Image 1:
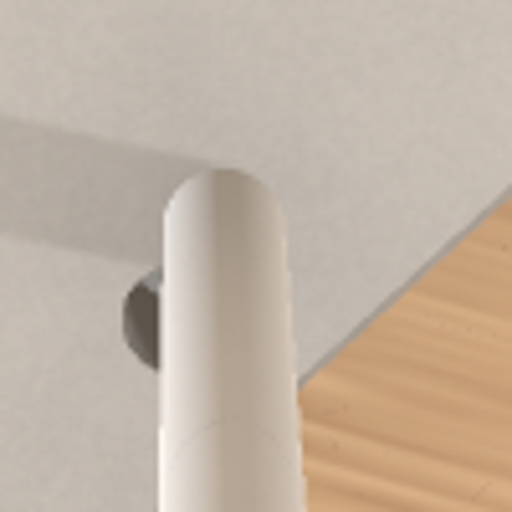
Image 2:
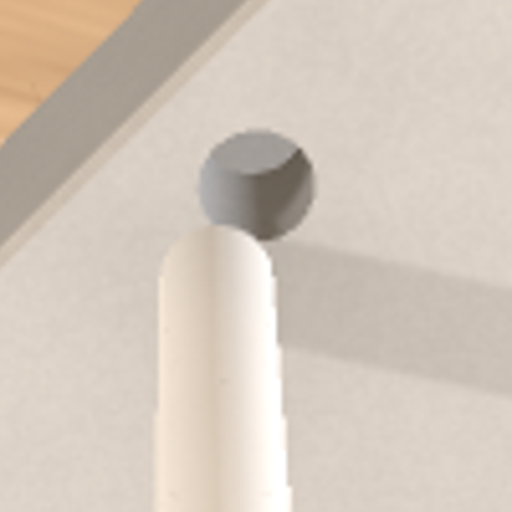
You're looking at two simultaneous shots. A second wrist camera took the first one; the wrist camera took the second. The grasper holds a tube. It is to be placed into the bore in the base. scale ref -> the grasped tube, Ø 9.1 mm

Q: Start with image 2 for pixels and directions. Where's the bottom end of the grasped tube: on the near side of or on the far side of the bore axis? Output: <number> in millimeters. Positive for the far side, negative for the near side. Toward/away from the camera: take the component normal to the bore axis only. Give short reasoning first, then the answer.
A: Image 2: tip at (216, 278), bore at (256, 186)
Image 1: tip at (223, 226), bore at (182, 320)
Let g be the gap along the axis, d the offset away from image 2's camera, and s the offset to the right in image 2
s ≈ -3.6 mm
In image 2 it looks 7.0 mm out along the axis: 0.36 g + 0.93 d + 0.02 s = 7.0
In image 1 it looks -7.1 mm out along the axis: 0.39 g - 0.92 d + 0.07 s = -7.1
Solving: g = 0.2 mm, d = 7.5 mm
Answer: 7.5
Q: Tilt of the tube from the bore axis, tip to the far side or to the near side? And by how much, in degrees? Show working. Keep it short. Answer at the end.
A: If it were straight, the tube would be seen about 23° from end-on
It's seen about 22° from end-on
Its tail end leans 23 - 22 = 1° to the near side, so its tip points to the far side
Answer: 1° to the far side
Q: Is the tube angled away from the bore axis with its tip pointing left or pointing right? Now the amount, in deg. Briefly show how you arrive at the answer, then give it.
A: Tip at (216, 278)
30 mm back along its center line: (220, 439)
If it were straight, that would be at (222, 442)
The difference has a component of 1.3 px left
At about 13.95 px/mm, that's 1.3 / 13.95 = 0.1 mm
Its tail end leans asin(0.1 / 30) = 0° that way
Answer: 0°
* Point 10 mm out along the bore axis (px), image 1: (181, 373)
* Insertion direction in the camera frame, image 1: [0.03, -0.52, 0.86]
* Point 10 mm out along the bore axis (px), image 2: (260, 234)
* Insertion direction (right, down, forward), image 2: [0.02, -0.53, 0.85]
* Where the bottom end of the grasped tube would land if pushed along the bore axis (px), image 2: (216, 278)
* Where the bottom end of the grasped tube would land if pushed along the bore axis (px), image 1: (223, 225)
